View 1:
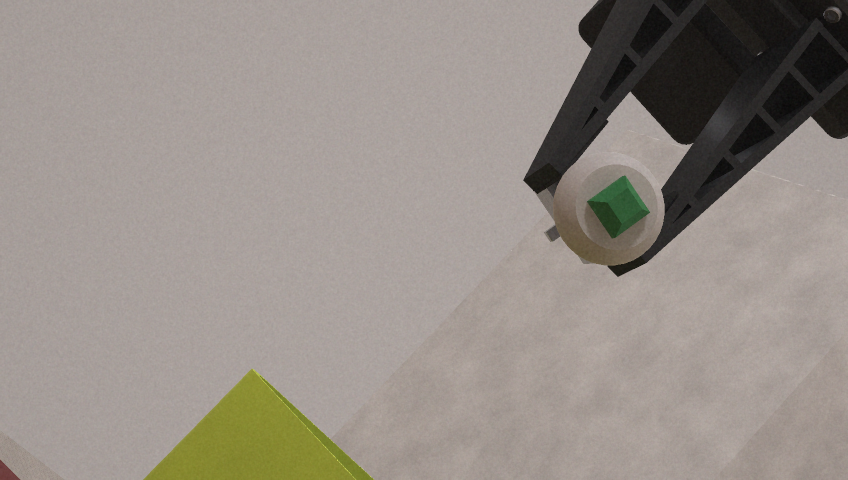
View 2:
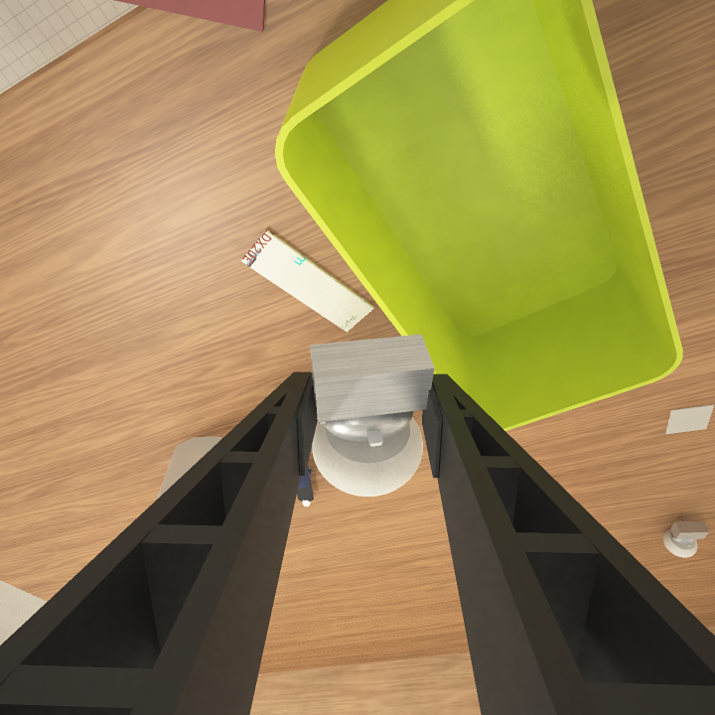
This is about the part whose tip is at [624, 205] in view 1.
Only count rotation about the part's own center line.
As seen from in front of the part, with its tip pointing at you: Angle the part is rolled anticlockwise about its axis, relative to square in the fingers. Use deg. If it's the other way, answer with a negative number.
-10.6
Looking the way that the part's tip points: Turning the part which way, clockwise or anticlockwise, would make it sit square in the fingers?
clockwise
